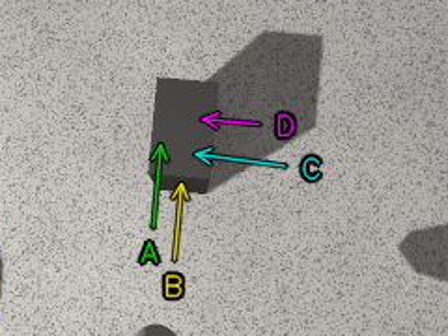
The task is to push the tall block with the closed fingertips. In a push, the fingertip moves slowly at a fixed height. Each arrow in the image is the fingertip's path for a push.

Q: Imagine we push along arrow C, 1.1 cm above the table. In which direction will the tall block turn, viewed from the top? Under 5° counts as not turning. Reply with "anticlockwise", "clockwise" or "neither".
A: neither

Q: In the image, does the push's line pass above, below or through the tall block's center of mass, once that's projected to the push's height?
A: Through it

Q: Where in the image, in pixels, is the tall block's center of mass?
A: (184, 143)

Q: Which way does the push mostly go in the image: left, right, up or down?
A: left

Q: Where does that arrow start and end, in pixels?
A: From (285, 166) to (196, 154)
